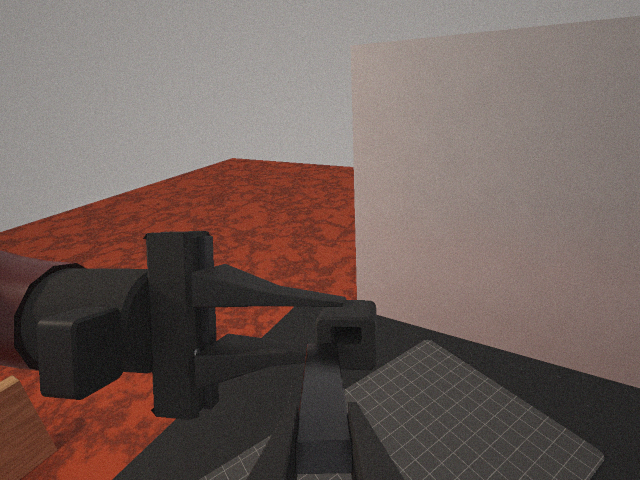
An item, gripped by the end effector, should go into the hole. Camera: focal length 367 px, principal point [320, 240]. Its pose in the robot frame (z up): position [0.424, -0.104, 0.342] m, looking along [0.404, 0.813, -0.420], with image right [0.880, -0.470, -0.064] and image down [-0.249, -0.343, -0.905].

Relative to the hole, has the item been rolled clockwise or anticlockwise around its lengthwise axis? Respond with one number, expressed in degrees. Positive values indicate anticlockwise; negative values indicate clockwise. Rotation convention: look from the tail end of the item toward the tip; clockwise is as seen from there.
0
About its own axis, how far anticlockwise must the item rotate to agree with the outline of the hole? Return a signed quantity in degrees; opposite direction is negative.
0
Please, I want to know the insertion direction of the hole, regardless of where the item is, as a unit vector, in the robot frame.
[0.55, 0.74, -0.37]
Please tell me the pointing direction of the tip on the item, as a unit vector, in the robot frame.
[0.40, 0.81, -0.42]
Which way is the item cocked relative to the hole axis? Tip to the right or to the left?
Left
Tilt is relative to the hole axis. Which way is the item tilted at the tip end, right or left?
Left
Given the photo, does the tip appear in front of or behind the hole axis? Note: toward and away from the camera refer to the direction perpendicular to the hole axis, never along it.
Behind
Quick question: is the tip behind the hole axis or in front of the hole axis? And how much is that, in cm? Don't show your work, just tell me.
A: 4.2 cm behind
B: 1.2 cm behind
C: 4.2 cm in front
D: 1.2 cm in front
B
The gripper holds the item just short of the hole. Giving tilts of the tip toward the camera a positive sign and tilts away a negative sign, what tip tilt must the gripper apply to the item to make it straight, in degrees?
+6°
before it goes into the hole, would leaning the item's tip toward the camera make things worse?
no
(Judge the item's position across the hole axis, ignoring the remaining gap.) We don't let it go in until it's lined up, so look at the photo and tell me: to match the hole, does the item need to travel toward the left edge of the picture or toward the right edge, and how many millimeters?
Toward the right edge, 9 mm
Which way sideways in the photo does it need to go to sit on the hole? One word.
right
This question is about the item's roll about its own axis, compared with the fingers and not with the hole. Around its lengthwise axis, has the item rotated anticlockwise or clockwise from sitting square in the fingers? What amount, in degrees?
0 degrees
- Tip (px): [322, 351]
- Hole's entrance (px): [346, 336]
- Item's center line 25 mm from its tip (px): [322, 368]
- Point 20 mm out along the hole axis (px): [342, 349]
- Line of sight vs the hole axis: 18 degrees
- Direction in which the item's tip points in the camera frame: [0.00, 0.00, 1.00]
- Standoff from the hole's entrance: 0.2 cm
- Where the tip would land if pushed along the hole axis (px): [322, 350]
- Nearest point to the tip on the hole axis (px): [345, 336]
